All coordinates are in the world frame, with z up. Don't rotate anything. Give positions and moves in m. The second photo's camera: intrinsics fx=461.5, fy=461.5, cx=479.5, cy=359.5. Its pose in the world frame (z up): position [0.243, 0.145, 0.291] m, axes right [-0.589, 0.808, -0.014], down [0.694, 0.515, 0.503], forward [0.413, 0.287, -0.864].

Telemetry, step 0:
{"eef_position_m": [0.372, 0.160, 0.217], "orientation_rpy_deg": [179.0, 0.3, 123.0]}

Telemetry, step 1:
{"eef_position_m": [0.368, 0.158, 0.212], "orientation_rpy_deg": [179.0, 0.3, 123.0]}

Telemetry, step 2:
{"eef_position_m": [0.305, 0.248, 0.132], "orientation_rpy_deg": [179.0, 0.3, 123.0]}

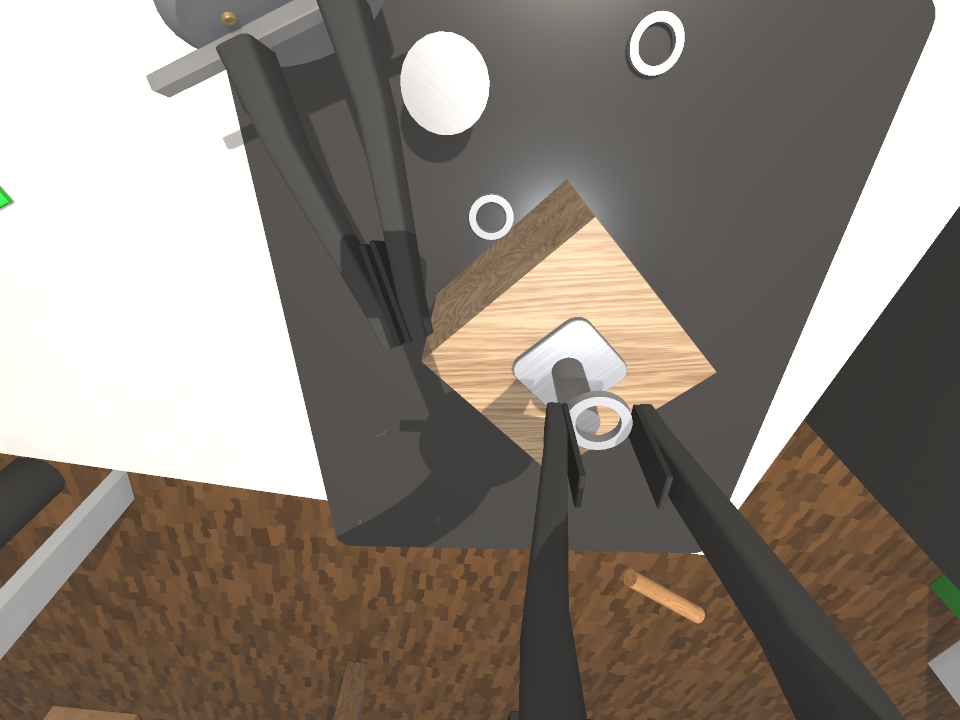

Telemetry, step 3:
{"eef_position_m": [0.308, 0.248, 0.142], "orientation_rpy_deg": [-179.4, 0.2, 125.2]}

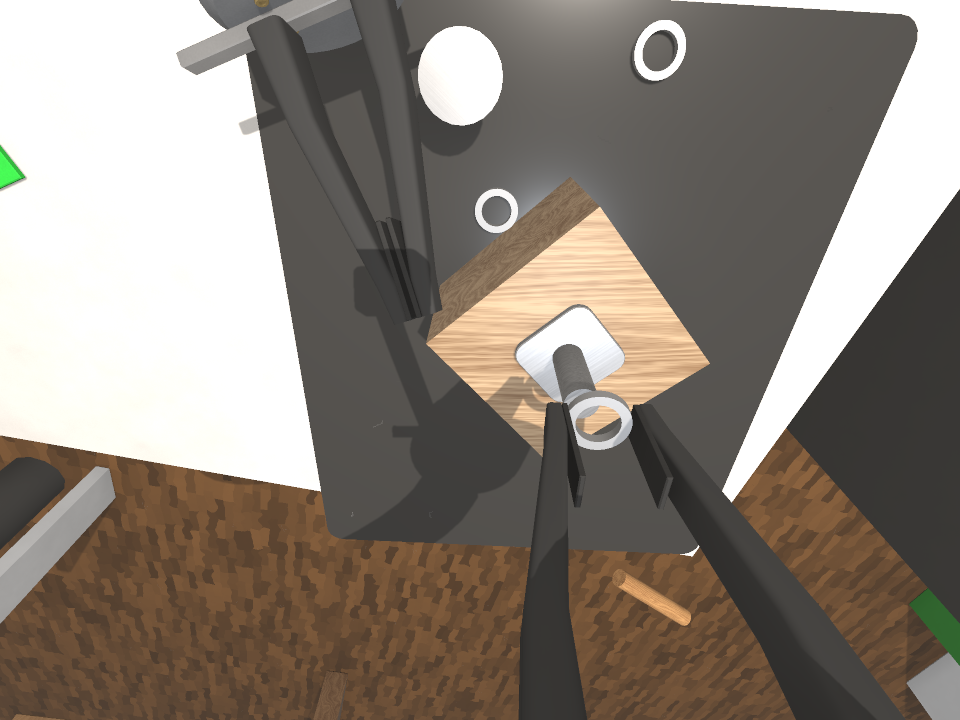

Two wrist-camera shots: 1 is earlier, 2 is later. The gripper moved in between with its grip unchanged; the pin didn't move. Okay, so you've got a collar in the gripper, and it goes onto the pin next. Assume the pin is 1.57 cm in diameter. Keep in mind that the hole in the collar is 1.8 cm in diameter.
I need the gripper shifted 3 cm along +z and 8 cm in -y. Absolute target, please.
[0.308, 0.168, 0.172]
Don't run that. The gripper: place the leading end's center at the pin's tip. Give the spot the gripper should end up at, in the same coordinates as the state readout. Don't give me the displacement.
[0.313, 0.247, 0.128]
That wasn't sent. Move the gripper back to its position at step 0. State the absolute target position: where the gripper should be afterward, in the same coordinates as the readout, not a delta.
[0.372, 0.160, 0.217]
